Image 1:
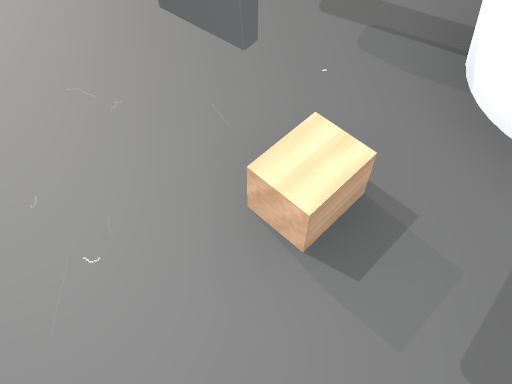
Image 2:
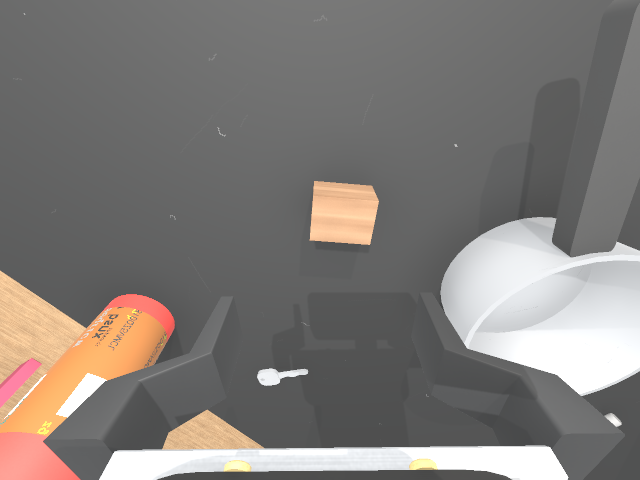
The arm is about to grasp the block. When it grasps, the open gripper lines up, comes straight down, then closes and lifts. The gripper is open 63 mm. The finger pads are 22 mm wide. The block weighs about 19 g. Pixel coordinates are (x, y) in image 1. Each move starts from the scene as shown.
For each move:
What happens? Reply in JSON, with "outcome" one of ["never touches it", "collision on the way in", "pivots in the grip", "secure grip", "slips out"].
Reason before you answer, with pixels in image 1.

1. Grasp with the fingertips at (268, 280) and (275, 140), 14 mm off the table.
Way in: clear.
The fingers overlap it by 13 mm from their tips.
They meet a corner or a slope.
That's too steep for friction to hold.
Answer: {"outcome": "slips out"}

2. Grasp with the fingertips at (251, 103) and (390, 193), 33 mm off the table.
Way in: clear.
Between the pads: nothing. They close 7 mm short of it.
Answer: {"outcome": "never touches it"}
